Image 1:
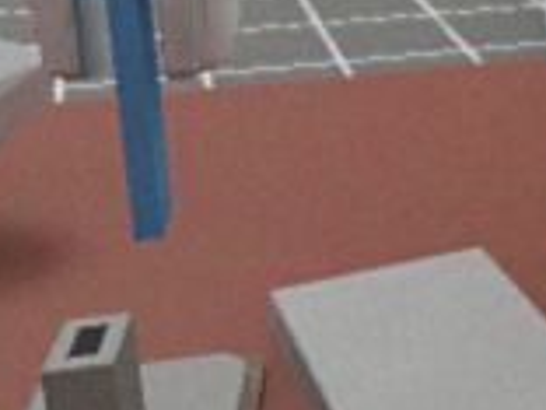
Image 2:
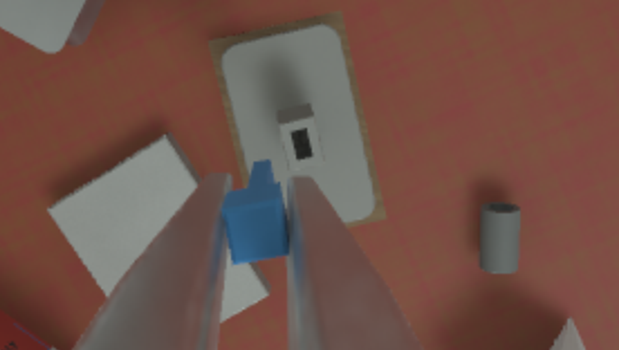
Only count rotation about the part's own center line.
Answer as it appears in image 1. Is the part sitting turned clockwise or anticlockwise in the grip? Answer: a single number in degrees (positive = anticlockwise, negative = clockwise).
14

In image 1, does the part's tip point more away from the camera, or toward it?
away
